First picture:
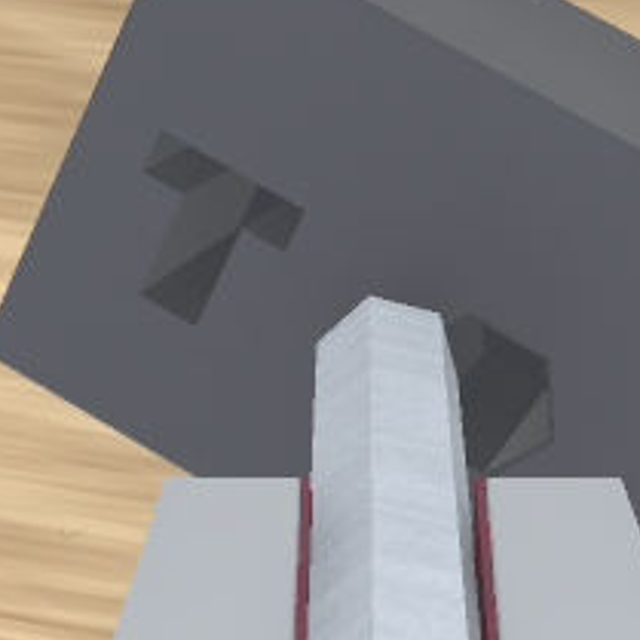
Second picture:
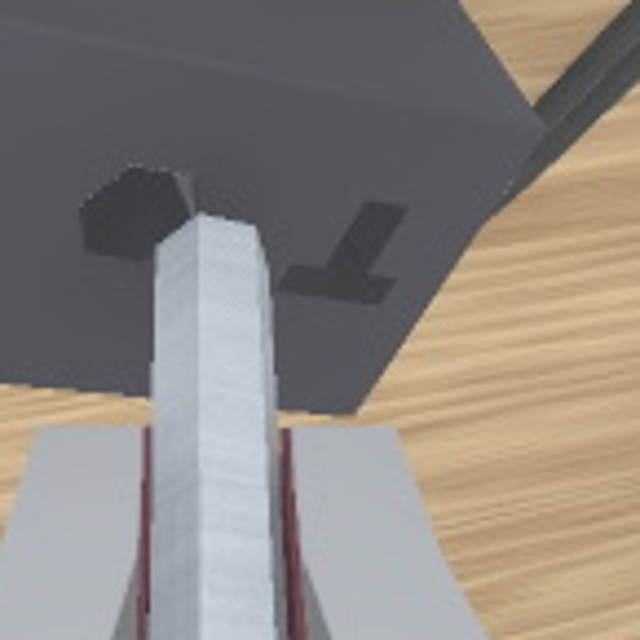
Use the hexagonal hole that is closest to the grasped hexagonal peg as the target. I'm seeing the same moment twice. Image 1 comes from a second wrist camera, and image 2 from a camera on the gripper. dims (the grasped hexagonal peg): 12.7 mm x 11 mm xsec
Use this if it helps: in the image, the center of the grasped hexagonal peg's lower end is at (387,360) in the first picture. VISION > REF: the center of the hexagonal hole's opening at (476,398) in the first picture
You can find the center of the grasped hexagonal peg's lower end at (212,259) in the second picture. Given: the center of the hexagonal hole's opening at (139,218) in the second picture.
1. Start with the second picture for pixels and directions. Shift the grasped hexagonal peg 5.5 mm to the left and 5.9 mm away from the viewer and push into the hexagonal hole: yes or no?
No. That move goes the wrong way. Swing the grasped hexagonal peg's tail end 14° to the right and 12° away from the viewer, pivoting on its leading end. Twist it 9° clockwise, as seen from its tail end. Shift the grasped hexagonal peg 5.5 mm to the left and 5.9 mm toward the viewer. Then slide it straight in.
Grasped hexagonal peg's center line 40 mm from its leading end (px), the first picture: (394,592)
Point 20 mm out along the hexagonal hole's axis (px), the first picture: (415,473)
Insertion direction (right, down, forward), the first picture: [0.28, -0.21, 0.93]
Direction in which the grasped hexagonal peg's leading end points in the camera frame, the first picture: [-0.01, -0.34, 0.94]
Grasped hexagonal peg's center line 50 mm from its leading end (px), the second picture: (218,616)
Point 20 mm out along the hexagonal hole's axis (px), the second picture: (194,350)
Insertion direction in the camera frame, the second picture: [-0.30, -0.65, 0.70]
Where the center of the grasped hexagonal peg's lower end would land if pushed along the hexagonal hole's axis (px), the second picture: (201,233)
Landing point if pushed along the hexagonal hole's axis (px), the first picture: (400,347)
